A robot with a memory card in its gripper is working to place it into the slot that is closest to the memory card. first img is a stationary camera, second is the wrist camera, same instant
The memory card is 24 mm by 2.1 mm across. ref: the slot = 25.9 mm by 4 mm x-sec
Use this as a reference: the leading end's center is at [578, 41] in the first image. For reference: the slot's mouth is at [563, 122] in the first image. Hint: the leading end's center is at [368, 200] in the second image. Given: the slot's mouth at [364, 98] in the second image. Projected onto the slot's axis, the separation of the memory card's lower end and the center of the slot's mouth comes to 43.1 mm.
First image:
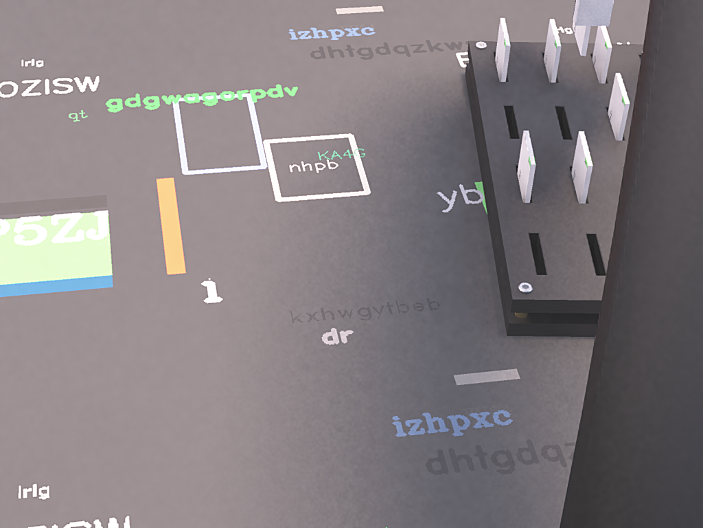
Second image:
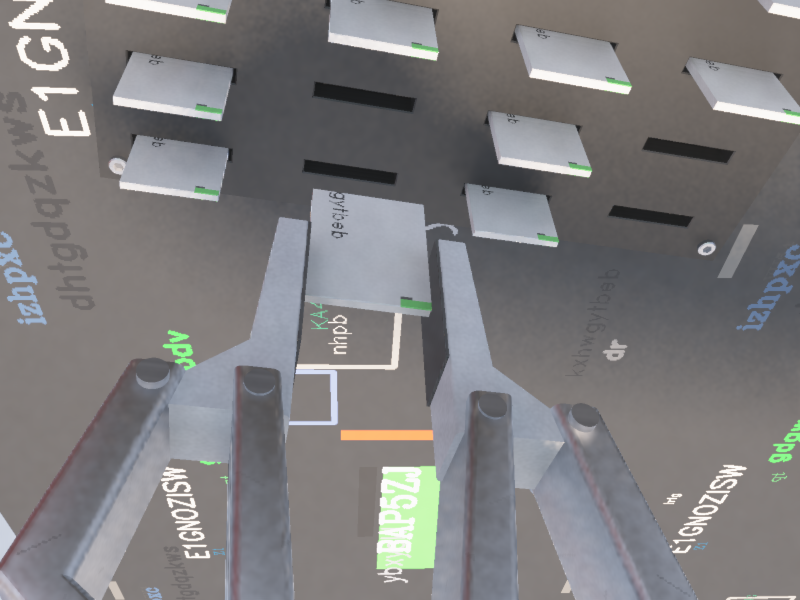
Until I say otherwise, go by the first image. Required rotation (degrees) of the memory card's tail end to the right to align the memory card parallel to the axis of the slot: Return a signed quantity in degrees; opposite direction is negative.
0

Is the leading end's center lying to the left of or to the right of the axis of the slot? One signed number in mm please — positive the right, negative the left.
0.5
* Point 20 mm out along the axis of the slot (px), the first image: [570, 85]
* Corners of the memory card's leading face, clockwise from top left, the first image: [572, 27], [577, 27], [585, 56], [580, 56]
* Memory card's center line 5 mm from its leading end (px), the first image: [580, 31]
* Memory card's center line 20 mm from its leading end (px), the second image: [367, 262]
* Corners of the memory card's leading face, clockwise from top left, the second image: [313, 188], [423, 204], [421, 211], [312, 195]
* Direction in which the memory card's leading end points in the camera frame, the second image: [-0.03, -0.71, 0.70]
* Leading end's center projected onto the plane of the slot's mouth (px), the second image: [366, 96]
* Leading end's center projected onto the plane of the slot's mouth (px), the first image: [564, 123]

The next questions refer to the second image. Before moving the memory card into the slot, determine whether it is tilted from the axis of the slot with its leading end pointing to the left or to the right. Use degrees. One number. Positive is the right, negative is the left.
1

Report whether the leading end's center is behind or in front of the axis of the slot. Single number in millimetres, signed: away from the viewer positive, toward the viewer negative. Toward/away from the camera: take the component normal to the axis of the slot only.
-0.4
